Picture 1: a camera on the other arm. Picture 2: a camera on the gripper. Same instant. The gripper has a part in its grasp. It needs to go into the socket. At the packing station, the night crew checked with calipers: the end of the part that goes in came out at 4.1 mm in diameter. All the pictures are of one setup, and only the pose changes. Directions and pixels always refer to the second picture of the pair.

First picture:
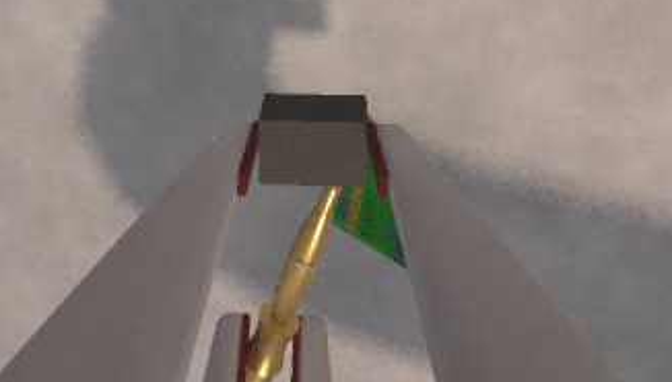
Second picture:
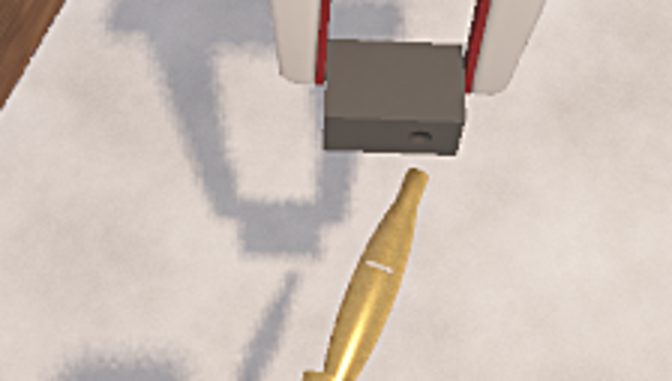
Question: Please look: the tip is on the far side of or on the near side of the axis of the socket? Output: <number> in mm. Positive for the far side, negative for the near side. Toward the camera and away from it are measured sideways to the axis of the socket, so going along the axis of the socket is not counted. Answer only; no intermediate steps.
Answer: 4
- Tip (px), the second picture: (418, 174)

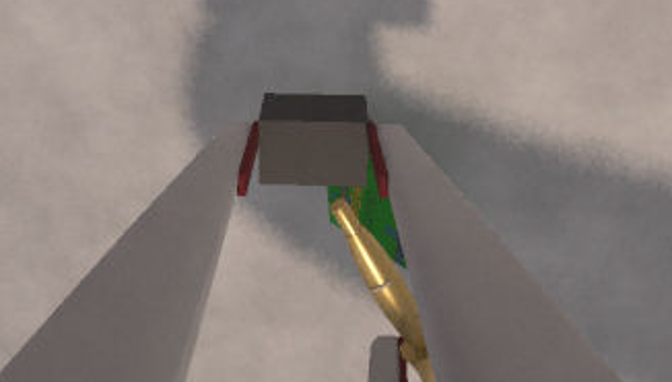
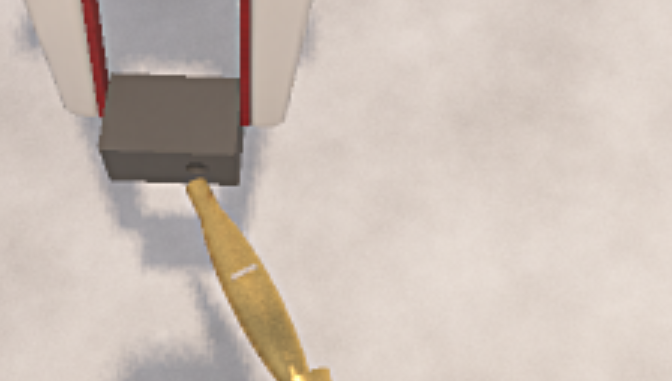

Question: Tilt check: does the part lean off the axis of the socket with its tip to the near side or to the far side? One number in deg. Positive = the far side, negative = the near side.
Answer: 6

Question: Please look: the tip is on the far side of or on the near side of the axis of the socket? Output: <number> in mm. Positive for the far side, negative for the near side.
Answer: -4
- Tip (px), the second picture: (195, 185)

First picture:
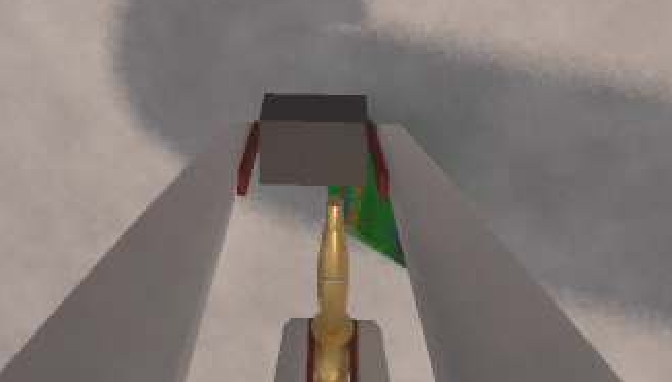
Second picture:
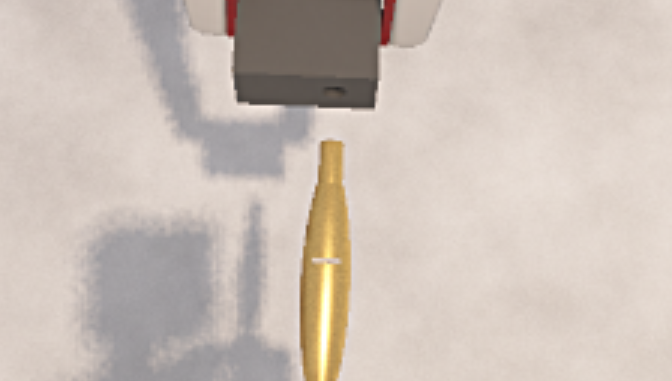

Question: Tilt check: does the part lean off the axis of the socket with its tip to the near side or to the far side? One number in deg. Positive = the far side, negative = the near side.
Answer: -9

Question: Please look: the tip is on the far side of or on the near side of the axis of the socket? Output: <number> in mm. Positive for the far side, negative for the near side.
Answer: 2
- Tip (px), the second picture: (332, 142)

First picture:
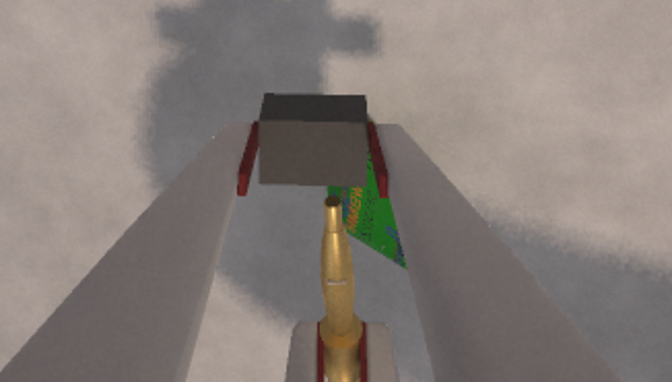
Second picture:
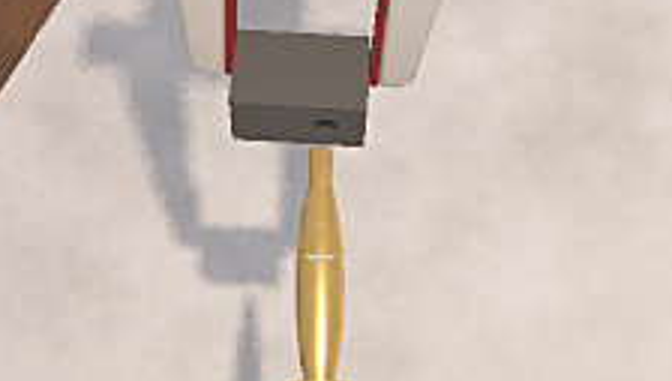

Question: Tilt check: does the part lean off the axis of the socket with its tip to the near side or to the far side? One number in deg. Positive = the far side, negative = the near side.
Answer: -9

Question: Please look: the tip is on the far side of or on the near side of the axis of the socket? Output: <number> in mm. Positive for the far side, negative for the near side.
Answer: -2
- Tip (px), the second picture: (320, 150)
